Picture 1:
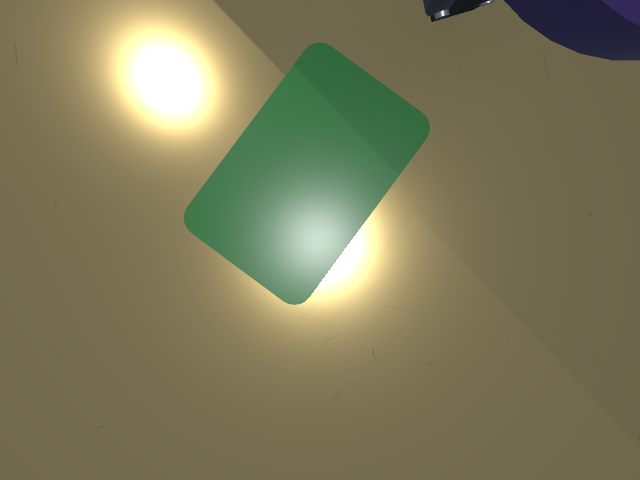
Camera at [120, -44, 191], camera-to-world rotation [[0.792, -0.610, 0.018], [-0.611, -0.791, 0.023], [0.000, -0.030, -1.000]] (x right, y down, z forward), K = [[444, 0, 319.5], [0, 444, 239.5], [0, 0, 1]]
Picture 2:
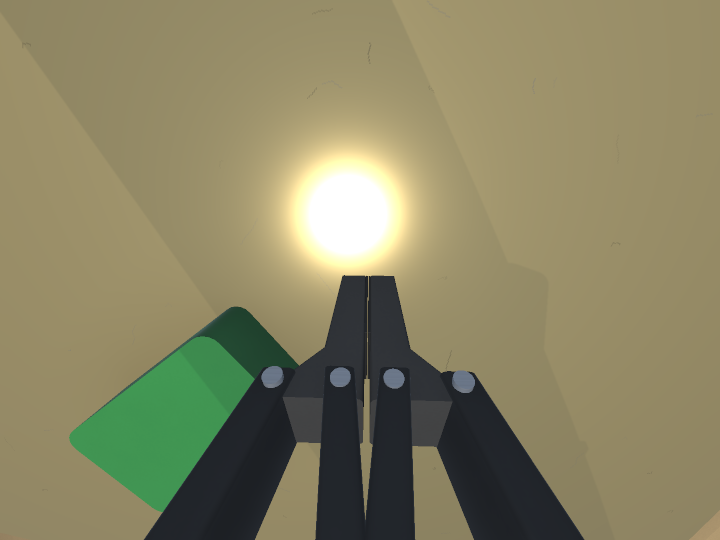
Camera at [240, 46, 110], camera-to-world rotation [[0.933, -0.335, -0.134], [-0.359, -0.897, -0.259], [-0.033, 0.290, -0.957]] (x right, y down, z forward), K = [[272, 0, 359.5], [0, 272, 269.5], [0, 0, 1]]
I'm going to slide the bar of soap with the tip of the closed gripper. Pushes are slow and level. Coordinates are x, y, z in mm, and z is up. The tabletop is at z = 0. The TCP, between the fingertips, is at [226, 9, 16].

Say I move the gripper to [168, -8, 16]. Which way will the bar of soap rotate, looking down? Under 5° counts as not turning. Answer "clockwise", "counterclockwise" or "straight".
straight
